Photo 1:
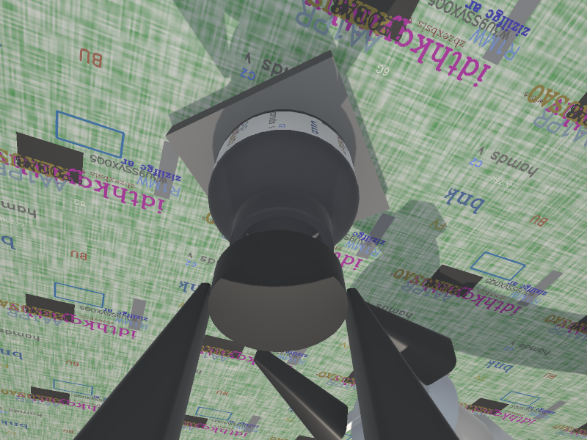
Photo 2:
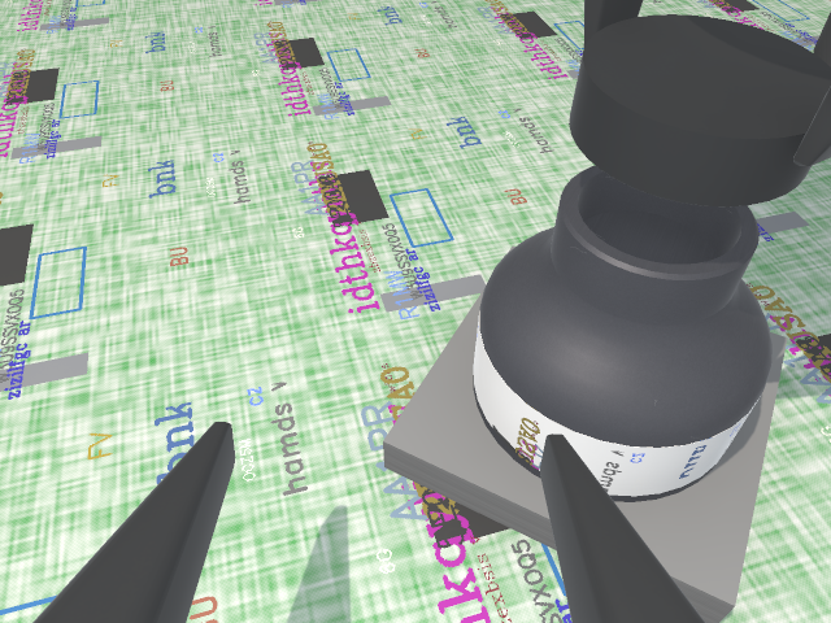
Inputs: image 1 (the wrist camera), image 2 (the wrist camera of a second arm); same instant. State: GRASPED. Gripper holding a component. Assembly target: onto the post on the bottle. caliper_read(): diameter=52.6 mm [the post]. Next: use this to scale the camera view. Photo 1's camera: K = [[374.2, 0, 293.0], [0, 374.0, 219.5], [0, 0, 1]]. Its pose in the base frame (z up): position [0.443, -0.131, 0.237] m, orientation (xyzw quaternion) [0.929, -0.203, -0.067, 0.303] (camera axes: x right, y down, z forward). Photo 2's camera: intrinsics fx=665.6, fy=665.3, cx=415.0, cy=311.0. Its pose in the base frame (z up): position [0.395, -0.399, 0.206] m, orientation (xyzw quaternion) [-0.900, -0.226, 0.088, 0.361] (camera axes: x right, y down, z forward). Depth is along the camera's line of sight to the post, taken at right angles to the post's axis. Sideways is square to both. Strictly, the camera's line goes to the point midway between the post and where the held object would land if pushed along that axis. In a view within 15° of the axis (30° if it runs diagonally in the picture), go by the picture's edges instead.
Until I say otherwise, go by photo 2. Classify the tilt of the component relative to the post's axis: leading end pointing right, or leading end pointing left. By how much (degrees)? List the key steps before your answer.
Leading end at (685, 134)
10 mm back along its center line: (698, 98)
If it were straight, that would be at (698, 97)
The difference has a component of 0.8 px right
At about 4.42 px/mm, that's 0.8 / 4.42 = 0.2 mm
Its tail end leans asin(0.2 / 10) = 1° that way, so its leading end points left
So: 1° left
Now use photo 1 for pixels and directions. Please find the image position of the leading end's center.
(278, 280)
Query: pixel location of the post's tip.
(281, 251)
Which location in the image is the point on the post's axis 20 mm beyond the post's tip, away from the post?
(280, 279)
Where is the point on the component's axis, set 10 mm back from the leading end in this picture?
(278, 296)
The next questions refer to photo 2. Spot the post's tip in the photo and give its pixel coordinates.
(658, 210)
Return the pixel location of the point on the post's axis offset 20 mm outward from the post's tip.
(679, 146)
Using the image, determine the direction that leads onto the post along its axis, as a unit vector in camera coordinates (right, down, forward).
[-0.01, 0.69, 0.72]
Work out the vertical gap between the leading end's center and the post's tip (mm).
22.3
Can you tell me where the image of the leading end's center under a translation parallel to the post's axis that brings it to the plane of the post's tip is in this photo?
(661, 206)
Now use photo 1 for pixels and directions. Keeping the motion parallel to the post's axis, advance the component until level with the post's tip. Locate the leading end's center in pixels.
(280, 247)
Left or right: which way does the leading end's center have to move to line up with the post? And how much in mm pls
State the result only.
0.8 mm right
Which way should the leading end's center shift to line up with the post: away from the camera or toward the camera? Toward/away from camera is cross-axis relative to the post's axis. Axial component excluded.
away
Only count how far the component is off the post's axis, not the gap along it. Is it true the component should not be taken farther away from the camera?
No
